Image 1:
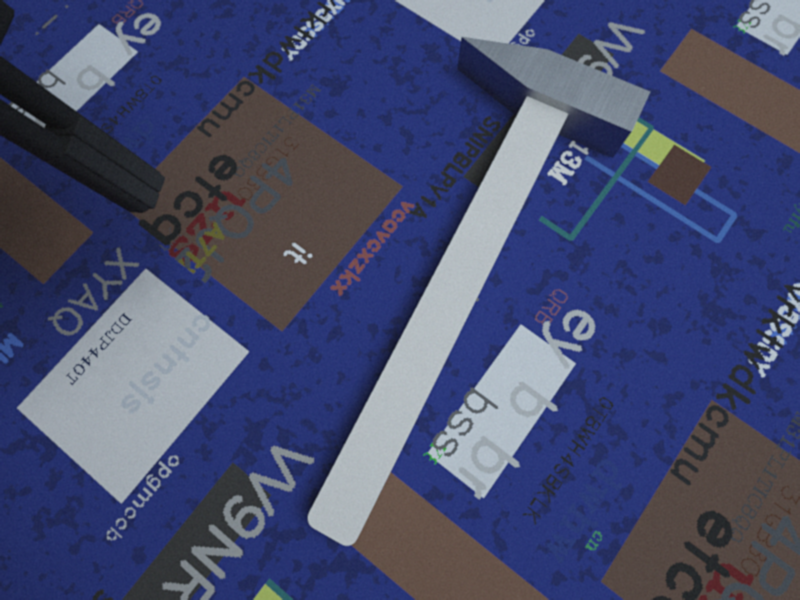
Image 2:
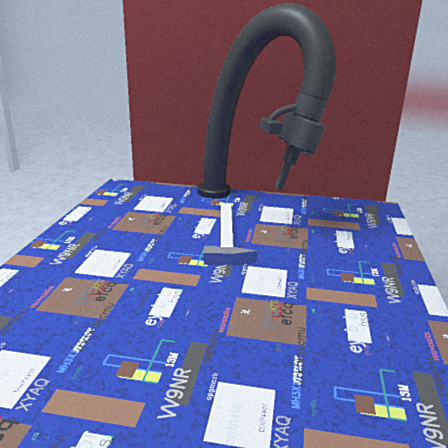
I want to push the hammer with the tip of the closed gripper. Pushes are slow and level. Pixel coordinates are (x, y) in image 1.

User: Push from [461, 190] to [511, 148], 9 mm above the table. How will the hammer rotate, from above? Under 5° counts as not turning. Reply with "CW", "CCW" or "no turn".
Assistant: CCW
